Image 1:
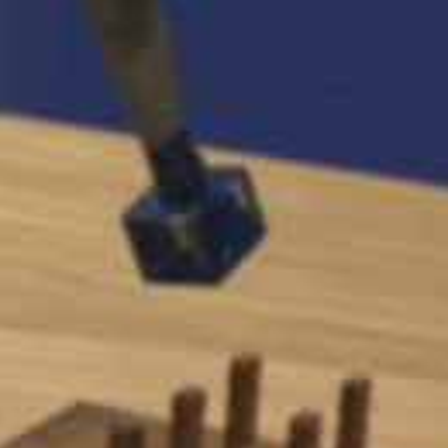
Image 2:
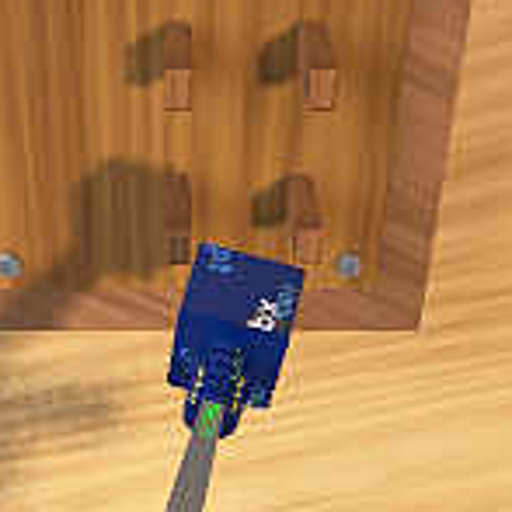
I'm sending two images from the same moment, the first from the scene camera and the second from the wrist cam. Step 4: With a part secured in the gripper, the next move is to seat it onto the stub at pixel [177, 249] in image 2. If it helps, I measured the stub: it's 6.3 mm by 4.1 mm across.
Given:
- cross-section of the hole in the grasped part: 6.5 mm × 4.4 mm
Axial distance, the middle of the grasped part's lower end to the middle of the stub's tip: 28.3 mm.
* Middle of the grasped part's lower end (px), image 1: (206,258)
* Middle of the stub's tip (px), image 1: (126,427)
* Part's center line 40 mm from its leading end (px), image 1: (127,27)
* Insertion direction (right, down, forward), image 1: [-0.12, 0.91, 0.40]
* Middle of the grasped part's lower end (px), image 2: (243,295)
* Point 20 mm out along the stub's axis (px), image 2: (178,311)
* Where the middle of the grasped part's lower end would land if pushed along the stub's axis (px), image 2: (234,208)
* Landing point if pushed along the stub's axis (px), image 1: (195,426)
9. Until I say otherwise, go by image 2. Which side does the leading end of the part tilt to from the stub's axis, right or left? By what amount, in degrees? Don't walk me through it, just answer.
Right, 15°
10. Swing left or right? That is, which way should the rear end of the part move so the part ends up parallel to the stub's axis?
Right
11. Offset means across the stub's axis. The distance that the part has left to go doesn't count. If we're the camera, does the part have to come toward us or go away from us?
away from us
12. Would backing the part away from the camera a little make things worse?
No
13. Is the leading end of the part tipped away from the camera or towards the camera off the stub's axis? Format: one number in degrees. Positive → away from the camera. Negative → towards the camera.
-19
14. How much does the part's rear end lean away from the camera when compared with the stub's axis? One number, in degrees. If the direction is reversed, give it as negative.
19
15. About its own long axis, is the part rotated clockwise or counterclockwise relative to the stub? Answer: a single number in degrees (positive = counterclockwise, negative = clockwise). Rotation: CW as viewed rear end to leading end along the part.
-8
